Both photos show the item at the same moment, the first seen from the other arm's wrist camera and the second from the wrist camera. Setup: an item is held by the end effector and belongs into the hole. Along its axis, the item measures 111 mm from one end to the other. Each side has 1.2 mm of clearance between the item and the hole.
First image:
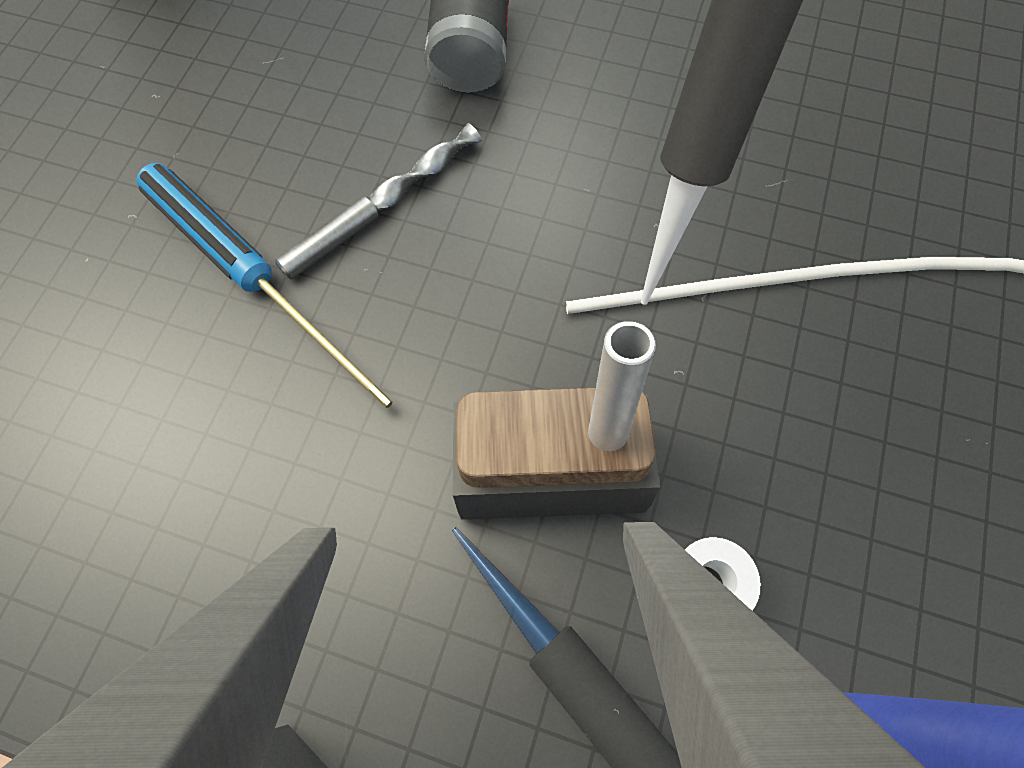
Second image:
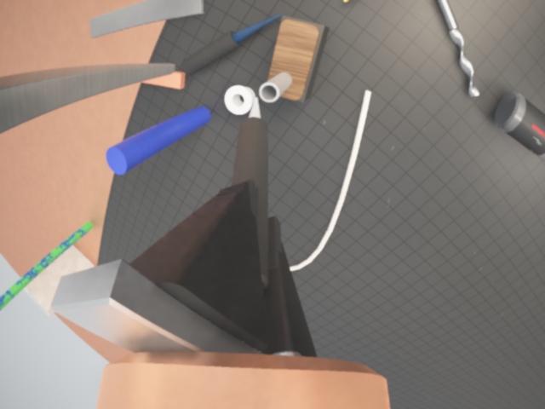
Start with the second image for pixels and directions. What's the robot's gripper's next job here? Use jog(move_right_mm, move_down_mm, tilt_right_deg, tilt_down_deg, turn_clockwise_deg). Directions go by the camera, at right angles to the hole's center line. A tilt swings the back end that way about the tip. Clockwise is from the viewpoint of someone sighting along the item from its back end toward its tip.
jog(2.6, 0.5, -12, -13, 0)
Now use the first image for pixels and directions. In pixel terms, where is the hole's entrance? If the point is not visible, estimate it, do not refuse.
(630, 341)
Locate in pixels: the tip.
(644, 302)
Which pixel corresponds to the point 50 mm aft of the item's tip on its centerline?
(730, 71)
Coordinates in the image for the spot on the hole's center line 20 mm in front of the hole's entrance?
(641, 294)
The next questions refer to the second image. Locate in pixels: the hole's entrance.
(269, 92)
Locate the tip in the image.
(256, 98)
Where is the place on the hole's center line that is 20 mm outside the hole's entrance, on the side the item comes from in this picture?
(261, 99)
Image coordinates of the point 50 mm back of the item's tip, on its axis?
(252, 150)
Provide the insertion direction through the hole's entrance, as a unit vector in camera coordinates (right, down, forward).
[0.22, -0.54, 0.81]
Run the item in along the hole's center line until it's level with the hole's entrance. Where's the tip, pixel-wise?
(264, 91)
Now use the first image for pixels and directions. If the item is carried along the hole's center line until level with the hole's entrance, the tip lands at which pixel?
(631, 351)
